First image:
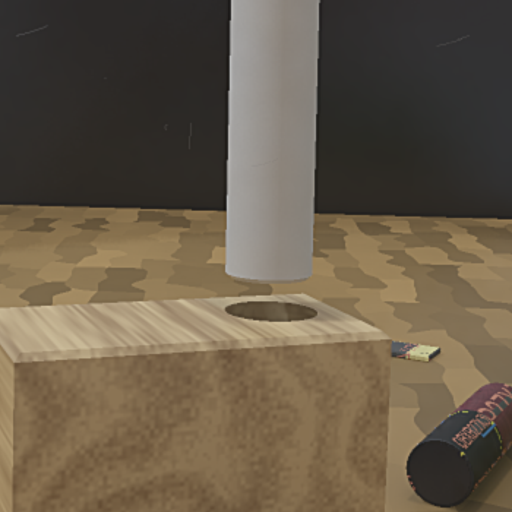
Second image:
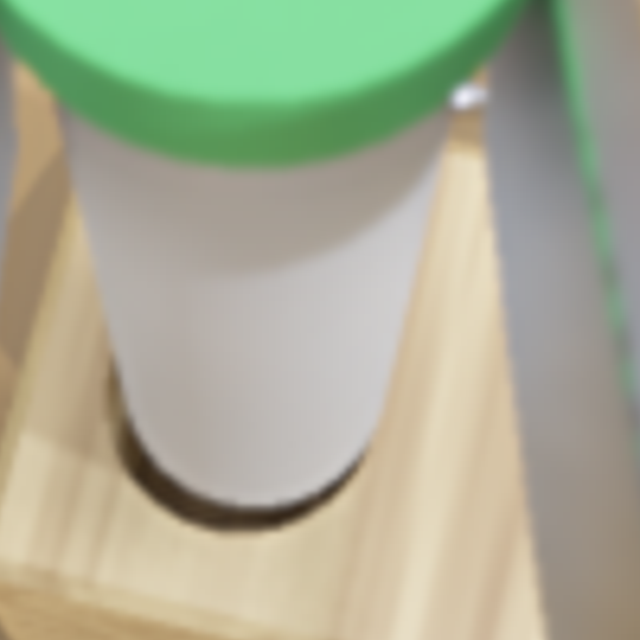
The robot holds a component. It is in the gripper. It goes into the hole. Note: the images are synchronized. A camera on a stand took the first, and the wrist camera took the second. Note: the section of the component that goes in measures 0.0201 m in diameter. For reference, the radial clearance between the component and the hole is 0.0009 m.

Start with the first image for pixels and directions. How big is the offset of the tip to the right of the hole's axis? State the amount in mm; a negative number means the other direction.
-1
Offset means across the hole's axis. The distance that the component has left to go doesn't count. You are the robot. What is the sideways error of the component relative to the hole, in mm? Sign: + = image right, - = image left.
-1 mm
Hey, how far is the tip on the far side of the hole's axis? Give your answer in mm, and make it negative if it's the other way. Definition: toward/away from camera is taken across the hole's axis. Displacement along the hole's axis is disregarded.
-1
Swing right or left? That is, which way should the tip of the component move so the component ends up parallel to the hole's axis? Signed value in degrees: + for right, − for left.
-0.5
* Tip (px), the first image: (268, 276)
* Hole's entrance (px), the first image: (270, 311)
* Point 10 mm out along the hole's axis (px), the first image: (272, 268)
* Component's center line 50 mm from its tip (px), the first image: (273, 61)
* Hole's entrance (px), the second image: (241, 397)
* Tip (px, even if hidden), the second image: (255, 375)
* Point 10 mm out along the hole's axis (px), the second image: (241, 372)
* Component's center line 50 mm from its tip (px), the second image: (255, 225)
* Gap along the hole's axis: 8 mm
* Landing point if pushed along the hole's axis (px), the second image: (255, 396)
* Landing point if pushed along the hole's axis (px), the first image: (267, 311)
